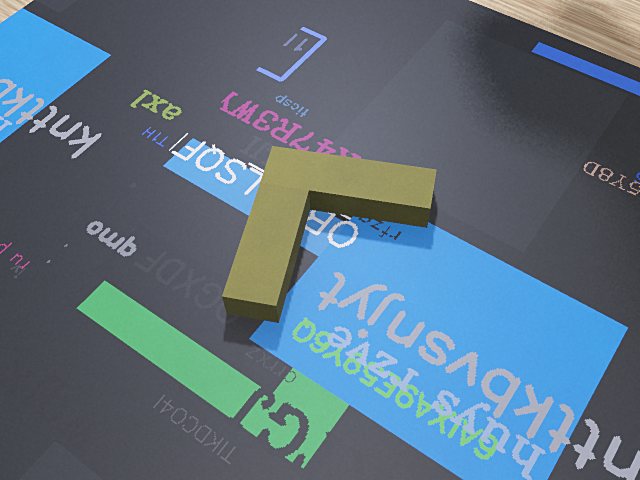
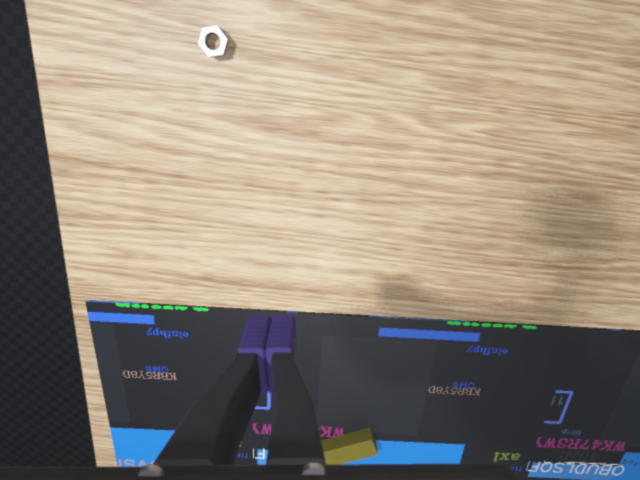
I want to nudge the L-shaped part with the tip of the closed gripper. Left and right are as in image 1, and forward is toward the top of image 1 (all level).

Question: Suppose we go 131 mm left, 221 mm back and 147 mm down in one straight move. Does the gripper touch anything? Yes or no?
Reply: Yes
